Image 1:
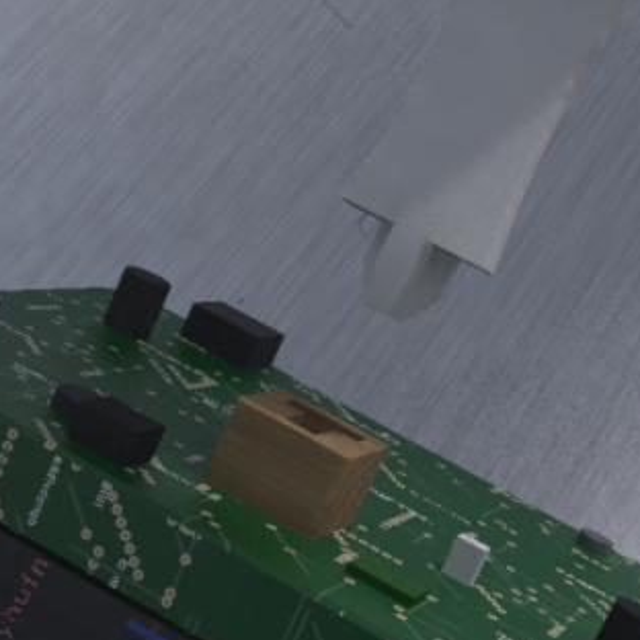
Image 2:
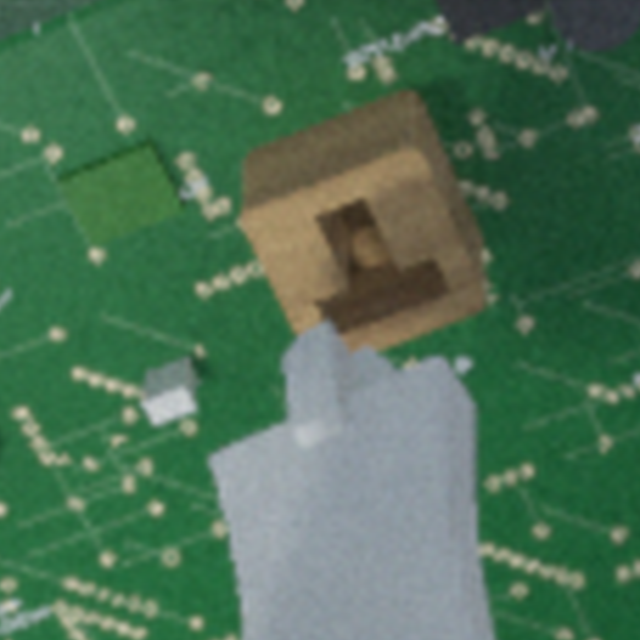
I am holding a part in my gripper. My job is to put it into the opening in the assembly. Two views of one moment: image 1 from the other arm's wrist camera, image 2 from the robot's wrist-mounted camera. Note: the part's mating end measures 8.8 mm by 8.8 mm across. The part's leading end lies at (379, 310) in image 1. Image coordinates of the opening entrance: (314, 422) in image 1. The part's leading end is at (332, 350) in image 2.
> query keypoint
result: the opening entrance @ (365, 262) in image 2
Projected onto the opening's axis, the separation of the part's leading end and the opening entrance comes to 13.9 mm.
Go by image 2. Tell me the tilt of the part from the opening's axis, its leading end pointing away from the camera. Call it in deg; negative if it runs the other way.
-10

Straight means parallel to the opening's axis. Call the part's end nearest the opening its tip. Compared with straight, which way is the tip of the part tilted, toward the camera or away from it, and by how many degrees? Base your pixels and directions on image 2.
Toward the camera, 10°

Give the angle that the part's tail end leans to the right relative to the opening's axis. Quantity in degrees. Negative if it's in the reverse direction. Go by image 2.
5

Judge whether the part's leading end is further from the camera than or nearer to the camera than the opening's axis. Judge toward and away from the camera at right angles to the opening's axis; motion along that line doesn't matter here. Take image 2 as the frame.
Nearer

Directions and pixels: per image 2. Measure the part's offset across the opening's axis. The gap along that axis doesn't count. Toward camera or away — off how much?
1.0 mm toward the camera.
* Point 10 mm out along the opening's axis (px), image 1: (354, 336)
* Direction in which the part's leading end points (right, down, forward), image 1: [-0.46, 0.89, 0.07]
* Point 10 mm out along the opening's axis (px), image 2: (367, 333)
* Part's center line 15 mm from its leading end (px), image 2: (351, 505)
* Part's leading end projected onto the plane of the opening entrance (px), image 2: (332, 249)
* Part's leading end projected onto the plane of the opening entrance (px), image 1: (323, 431)

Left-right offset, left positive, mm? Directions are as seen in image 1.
-1.2 mm

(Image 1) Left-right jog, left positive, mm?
1.2 mm
